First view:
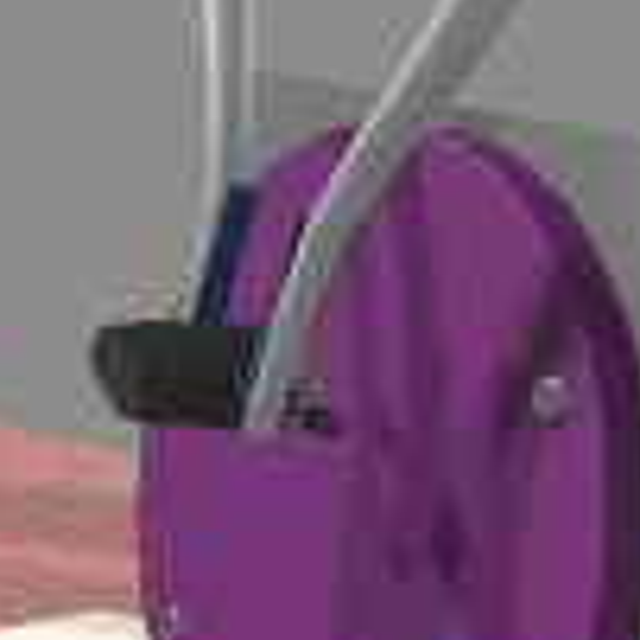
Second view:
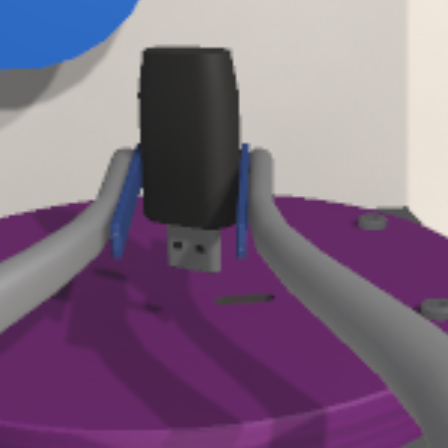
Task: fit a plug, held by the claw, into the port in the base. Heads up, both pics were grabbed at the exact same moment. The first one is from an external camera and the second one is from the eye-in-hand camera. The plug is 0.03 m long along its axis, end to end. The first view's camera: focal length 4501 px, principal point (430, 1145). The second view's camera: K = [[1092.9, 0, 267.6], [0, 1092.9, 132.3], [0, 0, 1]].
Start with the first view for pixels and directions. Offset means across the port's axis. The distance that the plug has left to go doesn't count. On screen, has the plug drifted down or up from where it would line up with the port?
Up

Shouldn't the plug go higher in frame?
No

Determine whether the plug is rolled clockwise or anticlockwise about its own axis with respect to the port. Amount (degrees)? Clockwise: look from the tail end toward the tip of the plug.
Clockwise, 37.1°

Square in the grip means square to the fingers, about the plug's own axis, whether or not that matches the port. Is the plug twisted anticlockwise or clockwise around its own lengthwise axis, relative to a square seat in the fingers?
Clockwise

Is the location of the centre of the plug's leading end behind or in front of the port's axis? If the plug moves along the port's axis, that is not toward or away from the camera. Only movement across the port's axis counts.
In front

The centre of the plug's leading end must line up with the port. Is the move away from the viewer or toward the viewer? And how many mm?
Away, 8.2 mm
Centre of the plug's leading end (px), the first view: (314, 377)
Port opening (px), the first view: (320, 422)
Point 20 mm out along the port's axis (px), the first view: (193, 416)
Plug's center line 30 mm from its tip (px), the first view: (117, 372)
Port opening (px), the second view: (244, 299)
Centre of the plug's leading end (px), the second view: (194, 267)
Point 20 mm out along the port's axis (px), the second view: (241, 167)
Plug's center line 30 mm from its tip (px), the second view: (186, 52)
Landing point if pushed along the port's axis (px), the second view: (196, 319)
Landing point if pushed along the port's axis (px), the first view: (361, 379)

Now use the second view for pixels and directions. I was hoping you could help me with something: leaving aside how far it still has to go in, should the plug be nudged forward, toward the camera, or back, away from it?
back

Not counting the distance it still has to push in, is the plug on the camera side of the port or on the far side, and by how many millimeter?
On the camera side, 7.1 mm.
